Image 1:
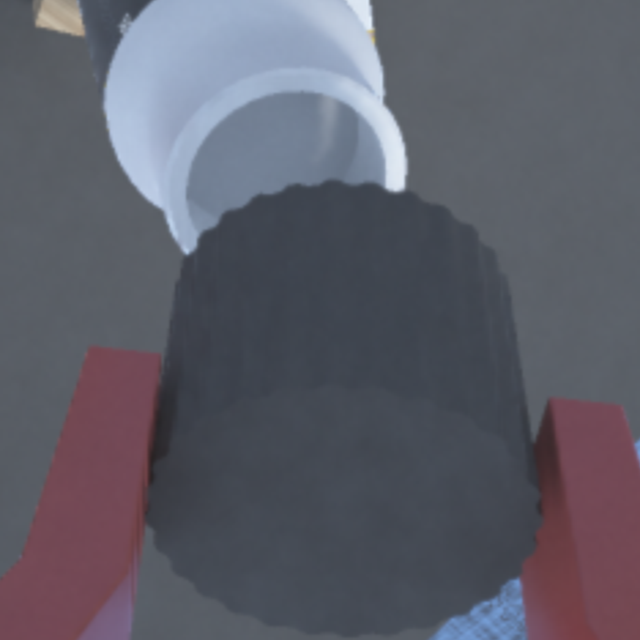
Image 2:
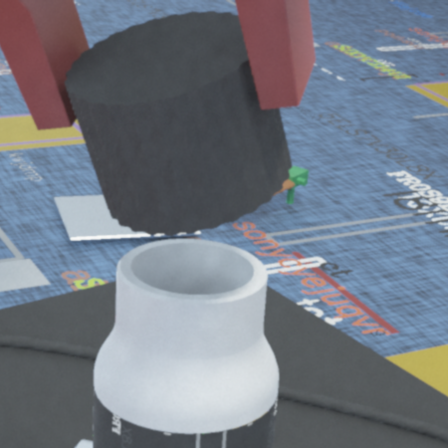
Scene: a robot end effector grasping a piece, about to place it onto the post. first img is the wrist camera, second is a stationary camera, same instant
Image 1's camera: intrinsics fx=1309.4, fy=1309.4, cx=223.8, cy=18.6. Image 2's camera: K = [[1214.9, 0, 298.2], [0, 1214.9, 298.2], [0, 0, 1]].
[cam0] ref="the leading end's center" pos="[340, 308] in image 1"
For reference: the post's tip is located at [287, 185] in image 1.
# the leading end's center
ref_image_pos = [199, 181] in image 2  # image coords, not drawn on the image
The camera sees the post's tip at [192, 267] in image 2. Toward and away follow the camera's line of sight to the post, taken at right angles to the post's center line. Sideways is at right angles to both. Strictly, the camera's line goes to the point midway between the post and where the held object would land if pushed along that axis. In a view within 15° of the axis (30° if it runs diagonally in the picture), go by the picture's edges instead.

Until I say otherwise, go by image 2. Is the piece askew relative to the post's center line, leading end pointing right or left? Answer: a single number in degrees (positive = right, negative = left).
17
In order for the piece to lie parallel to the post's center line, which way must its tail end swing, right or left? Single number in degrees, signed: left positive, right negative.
-17
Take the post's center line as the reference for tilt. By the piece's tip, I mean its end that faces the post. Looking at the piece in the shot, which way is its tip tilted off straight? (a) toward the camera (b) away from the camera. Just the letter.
b
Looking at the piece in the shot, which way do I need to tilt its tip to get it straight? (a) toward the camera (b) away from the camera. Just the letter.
a
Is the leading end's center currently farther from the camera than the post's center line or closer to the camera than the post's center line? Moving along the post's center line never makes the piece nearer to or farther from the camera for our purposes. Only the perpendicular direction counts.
Closer
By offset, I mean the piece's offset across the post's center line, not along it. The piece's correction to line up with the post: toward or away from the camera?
Away
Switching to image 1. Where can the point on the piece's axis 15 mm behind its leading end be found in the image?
[340, 406]
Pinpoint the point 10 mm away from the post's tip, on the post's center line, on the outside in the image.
[305, 221]
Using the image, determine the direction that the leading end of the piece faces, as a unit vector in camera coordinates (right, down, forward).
[0.07, -0.54, 0.84]
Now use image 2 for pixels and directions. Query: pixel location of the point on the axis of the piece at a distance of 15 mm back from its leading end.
[181, 120]
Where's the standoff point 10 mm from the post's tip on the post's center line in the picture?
[194, 227]
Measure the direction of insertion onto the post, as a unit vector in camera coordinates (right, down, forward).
[-0.09, 0.90, 0.44]
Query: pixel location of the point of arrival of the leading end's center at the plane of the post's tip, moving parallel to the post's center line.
[194, 277]
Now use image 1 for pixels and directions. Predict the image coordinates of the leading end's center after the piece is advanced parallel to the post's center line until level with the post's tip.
[296, 217]
